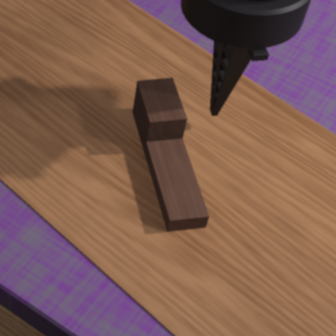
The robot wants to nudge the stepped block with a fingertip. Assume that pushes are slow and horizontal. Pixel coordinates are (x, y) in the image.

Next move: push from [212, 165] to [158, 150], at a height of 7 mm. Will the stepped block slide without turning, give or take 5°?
No
